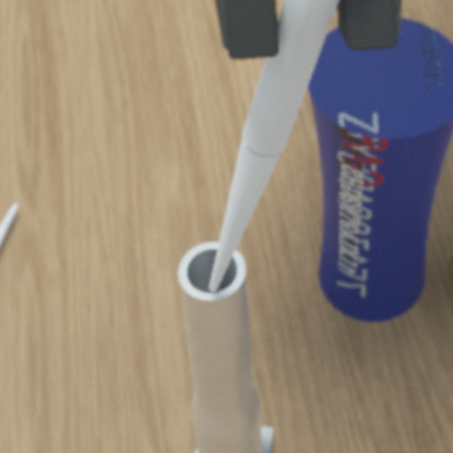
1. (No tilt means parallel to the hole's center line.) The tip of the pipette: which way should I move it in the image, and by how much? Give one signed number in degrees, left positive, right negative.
-13°
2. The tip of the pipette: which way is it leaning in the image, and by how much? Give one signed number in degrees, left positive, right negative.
13°
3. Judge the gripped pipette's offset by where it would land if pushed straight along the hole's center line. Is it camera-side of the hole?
Yes.
